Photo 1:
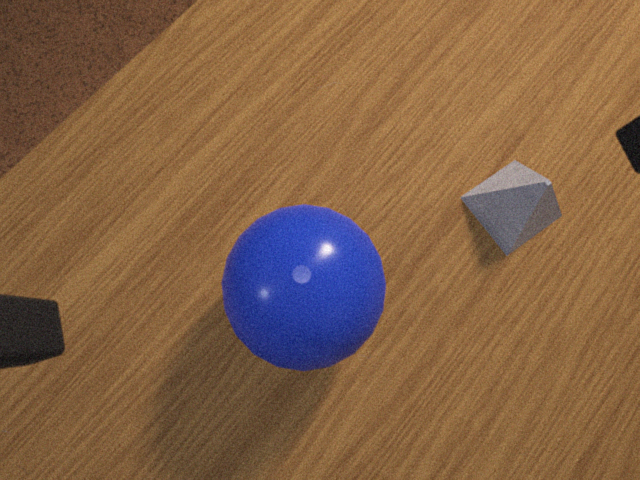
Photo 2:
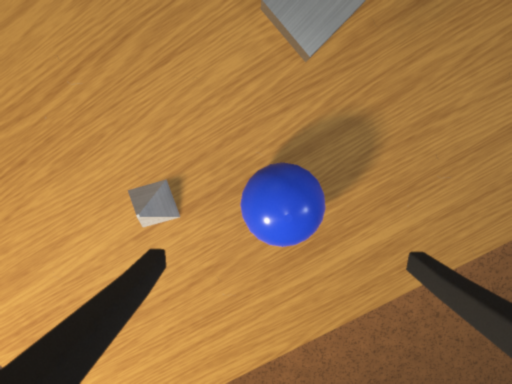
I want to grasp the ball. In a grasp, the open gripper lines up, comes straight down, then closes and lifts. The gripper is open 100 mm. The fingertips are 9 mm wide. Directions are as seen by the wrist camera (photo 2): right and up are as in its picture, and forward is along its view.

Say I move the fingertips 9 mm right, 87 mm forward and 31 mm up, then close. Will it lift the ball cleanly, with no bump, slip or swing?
No

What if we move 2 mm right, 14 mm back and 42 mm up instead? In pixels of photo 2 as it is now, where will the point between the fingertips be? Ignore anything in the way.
(298, 153)

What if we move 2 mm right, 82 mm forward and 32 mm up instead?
(276, 186)

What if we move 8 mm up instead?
(287, 239)

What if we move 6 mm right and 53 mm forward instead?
(286, 236)

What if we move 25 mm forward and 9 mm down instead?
(281, 264)

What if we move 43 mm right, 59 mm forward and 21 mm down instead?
(342, 267)

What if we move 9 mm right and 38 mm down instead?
(309, 351)
